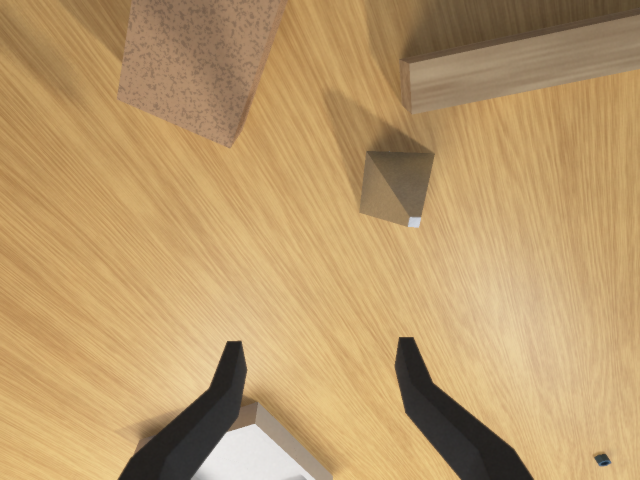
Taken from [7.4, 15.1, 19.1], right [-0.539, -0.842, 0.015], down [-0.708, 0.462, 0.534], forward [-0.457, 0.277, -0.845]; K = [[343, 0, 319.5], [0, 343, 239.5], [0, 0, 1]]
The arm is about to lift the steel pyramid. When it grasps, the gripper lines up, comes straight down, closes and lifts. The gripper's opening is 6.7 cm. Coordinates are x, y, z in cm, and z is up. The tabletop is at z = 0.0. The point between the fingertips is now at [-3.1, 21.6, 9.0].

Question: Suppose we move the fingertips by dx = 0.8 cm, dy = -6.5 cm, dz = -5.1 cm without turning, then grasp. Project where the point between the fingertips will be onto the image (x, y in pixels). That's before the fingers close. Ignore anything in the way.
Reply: [418, 215]

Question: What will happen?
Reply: It's held firmly, and lifts cleanly.

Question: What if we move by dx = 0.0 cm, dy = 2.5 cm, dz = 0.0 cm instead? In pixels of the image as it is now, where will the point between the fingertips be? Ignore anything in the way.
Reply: [274, 374]

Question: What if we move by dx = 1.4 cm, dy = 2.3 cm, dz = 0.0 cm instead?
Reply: [258, 356]

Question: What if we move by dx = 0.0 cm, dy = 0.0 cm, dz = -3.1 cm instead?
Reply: [319, 305]

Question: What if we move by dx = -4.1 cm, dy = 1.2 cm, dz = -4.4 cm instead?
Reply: [339, 340]
